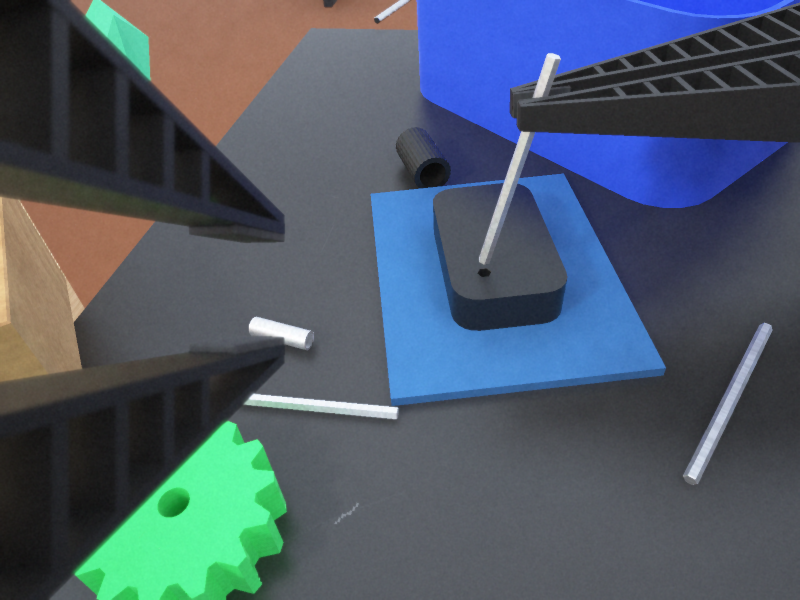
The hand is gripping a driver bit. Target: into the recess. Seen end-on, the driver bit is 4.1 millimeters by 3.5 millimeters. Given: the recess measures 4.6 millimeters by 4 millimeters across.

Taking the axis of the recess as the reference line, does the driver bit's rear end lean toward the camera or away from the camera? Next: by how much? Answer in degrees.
Away, 6°
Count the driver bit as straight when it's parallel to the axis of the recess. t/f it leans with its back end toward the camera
false
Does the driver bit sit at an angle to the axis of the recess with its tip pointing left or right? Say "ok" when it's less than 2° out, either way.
Left
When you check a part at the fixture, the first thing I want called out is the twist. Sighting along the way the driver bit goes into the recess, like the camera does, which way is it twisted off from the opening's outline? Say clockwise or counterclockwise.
counterclockwise
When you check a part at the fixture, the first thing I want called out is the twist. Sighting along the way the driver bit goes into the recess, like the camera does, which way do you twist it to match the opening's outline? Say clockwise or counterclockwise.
clockwise
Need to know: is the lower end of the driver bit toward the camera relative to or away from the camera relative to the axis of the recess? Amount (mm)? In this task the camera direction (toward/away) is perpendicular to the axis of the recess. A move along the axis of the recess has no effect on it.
Away, 2 mm
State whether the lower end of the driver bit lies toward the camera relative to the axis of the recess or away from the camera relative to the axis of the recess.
Away
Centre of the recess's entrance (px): (484, 272)
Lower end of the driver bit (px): (483, 261)
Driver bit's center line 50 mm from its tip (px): (530, 124)
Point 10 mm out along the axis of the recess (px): (485, 249)
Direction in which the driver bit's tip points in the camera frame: [-0.18, 0.76, 0.62]
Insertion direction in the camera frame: [0.06, 0.72, 0.69]
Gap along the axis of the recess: 3 mm
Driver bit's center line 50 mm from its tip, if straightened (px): (489, 128)
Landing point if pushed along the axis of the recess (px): (483, 268)
